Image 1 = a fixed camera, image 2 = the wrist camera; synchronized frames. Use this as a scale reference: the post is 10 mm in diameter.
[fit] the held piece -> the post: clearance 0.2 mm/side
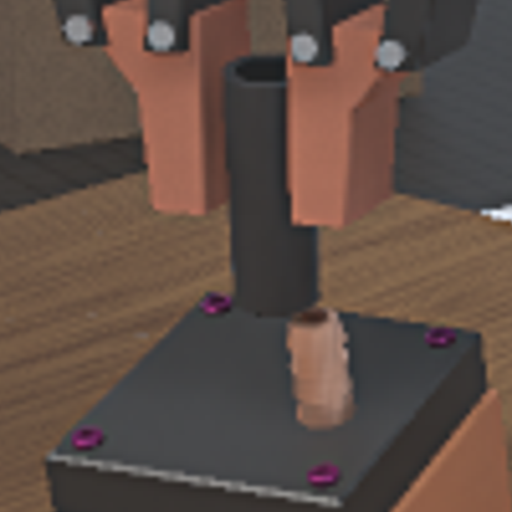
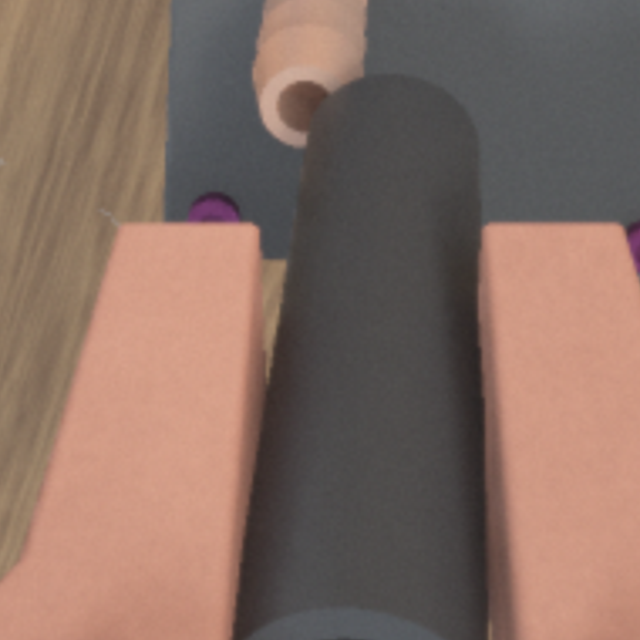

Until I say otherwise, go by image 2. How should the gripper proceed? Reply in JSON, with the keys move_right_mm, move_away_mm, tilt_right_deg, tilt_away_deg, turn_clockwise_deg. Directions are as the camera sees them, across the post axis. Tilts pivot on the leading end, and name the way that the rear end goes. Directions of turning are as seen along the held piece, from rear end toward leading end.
{"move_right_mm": -7.7, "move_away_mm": -2.2, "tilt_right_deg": 3, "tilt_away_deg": -5, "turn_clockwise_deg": 0}
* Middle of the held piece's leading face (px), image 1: (277, 298)
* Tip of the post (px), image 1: (313, 318)
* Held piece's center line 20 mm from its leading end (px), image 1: (272, 195)
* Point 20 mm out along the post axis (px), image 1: (299, 218)
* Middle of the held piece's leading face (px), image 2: (393, 145)
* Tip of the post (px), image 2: (305, 106)
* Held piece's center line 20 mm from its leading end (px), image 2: (379, 344)
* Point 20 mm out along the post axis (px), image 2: (287, 275)
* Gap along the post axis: 1.6 mm
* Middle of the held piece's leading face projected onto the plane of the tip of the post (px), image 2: (393, 133)
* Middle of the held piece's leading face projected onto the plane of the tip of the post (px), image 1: (278, 306)
